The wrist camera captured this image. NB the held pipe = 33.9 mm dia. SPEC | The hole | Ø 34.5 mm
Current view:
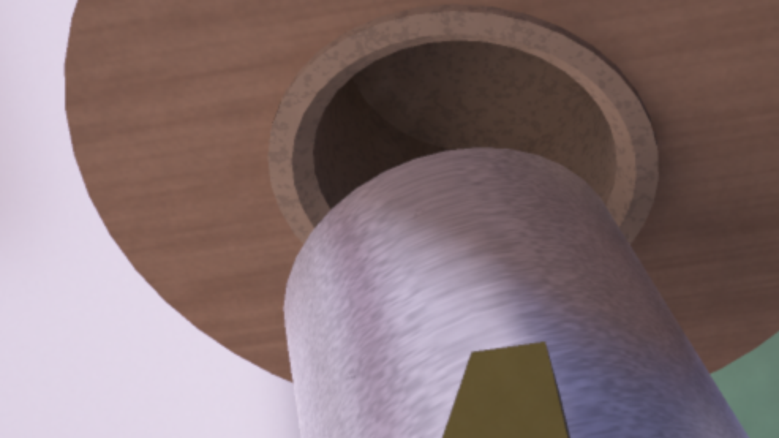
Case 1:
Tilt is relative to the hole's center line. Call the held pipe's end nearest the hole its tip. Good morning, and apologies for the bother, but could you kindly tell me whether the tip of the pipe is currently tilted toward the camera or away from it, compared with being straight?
Away
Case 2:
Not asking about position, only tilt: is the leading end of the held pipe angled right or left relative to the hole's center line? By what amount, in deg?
Left, 15.3°
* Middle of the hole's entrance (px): [465, 180]
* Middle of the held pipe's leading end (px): [460, 294]
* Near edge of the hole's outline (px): [473, 51]
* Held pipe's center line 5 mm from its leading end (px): [472, 327]
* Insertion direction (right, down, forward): [-0.04, -0.64, 0.77]
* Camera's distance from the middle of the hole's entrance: 11.4 cm
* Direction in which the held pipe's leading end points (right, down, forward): [-0.31, -0.54, 0.79]
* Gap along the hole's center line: 17.7 mm
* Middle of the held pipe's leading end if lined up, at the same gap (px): [459, 294]
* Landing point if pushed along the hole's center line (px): [466, 180]
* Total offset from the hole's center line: 0.1 mm
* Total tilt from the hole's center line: 16.9°
